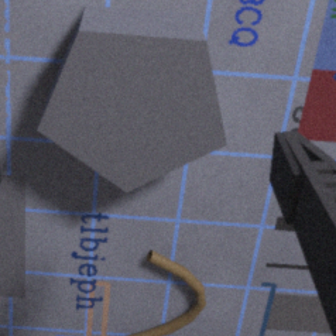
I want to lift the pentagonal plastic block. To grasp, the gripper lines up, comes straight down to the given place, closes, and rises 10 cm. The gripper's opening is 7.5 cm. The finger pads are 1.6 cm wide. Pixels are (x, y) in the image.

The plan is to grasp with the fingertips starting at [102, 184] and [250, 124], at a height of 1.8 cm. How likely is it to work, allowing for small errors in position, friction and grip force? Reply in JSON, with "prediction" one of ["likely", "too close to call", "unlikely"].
{"prediction": "too close to call"}
